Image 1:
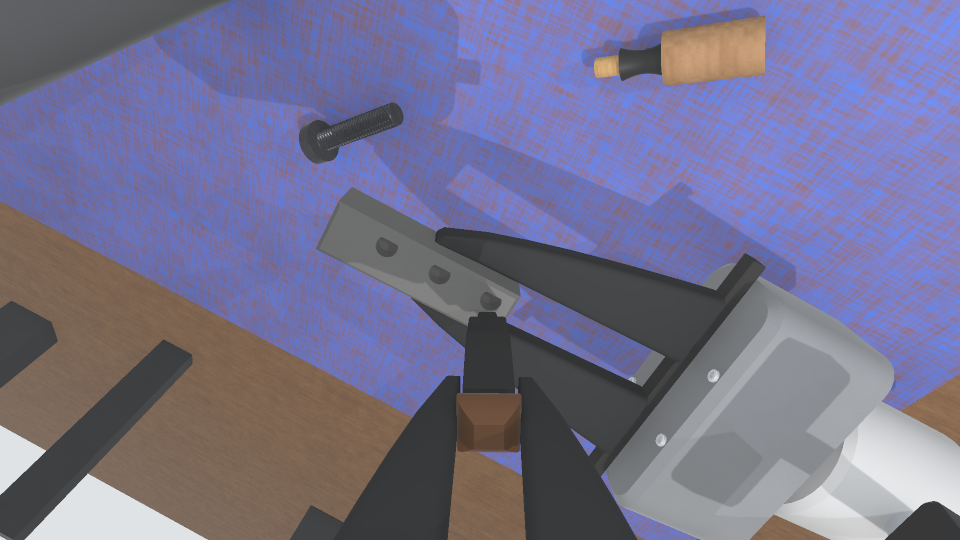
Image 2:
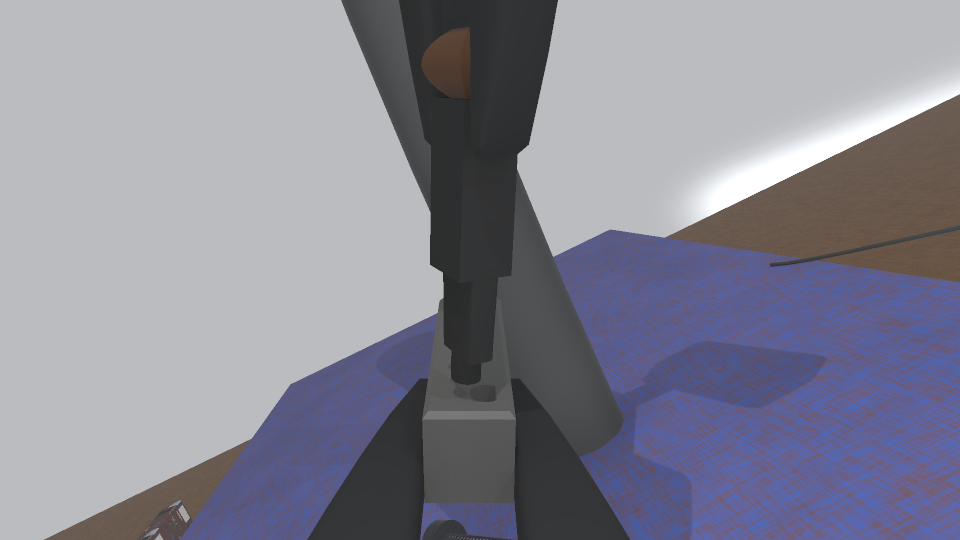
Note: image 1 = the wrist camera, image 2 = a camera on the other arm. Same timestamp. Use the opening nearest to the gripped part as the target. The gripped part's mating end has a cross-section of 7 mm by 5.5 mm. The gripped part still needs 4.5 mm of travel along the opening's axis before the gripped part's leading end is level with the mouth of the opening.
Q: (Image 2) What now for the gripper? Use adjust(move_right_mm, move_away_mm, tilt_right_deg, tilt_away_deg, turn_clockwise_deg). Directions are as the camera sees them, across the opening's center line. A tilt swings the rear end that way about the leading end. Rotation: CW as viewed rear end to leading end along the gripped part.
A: adjust(4.3, 1.1, -2, 0, 29)

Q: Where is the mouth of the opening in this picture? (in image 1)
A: (490, 300)

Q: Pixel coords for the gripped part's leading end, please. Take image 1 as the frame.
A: (487, 316)

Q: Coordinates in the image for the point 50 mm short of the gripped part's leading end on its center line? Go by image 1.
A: (488, 390)

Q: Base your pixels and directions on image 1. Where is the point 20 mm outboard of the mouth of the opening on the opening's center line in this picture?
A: (490, 325)

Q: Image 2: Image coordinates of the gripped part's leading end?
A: (466, 377)

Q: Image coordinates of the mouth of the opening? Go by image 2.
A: (485, 393)

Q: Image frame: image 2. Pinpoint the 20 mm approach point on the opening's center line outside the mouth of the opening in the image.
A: (486, 310)

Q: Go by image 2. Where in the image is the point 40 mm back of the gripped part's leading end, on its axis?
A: (471, 199)

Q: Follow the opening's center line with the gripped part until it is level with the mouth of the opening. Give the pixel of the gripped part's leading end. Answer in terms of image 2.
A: (466, 395)

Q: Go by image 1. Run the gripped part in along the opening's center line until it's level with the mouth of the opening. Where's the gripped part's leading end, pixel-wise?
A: (487, 311)

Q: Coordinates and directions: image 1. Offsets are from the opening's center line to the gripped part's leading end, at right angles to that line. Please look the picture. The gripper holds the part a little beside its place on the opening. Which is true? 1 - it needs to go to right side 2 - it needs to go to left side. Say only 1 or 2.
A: 1

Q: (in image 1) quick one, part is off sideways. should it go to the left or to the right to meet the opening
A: to the right
